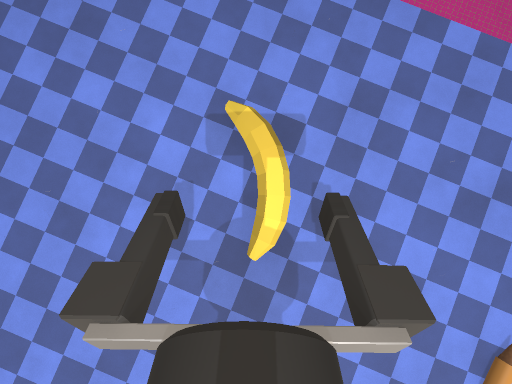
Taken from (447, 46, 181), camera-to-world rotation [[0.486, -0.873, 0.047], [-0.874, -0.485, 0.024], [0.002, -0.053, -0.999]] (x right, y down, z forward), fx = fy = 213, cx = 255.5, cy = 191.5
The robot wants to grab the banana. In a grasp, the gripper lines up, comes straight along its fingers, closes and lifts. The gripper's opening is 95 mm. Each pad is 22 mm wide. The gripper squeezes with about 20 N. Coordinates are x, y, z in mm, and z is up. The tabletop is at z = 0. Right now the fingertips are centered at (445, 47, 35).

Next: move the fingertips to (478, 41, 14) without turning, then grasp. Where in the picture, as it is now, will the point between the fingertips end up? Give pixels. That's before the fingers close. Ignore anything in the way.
(280, 171)

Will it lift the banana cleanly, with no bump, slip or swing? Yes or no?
Yes
